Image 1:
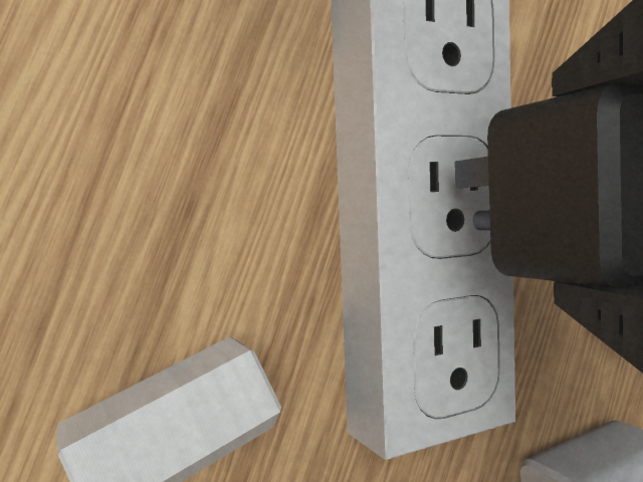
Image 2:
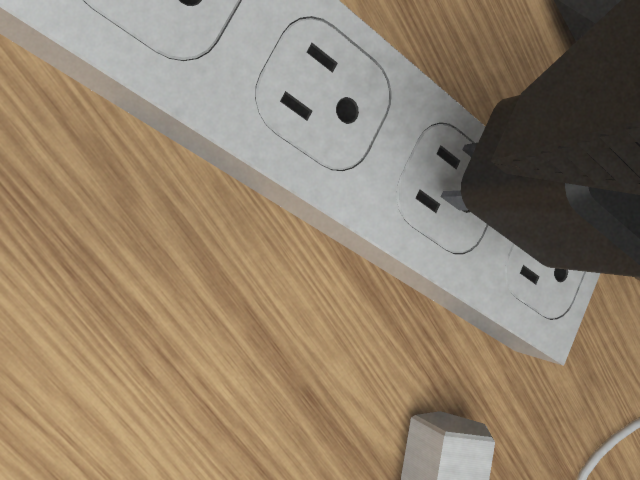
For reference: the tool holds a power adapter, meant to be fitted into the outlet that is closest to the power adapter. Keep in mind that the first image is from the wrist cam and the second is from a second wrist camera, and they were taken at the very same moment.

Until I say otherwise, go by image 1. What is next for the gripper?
It's lined up and straight, so guide it straight in.
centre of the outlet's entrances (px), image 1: [454, 196]
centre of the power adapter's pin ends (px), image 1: [478, 195]
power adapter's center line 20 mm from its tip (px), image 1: [545, 191]
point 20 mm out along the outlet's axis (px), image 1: [515, 194]
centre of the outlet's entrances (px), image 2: [452, 189]
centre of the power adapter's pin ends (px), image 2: [475, 188]
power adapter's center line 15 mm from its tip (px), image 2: [523, 185]
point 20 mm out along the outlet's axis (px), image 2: [512, 187]
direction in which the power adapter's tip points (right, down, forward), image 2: [-0.44, -0.04, 0.90]
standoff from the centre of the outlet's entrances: 8.3 mm
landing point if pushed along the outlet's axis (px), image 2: [452, 189]
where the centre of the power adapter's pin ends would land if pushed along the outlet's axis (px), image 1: [455, 196]
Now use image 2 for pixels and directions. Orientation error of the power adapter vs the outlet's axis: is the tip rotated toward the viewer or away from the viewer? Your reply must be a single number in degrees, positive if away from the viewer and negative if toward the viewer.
1
